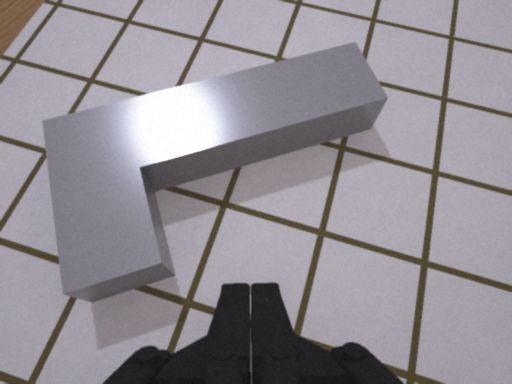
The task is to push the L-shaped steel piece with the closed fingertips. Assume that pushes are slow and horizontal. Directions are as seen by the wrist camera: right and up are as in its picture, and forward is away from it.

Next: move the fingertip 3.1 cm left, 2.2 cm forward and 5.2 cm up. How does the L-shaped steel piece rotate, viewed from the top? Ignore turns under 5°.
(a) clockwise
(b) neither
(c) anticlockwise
a

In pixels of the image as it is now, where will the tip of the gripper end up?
(164, 138)

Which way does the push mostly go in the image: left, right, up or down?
up

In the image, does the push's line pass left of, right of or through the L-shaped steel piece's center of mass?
Left of it
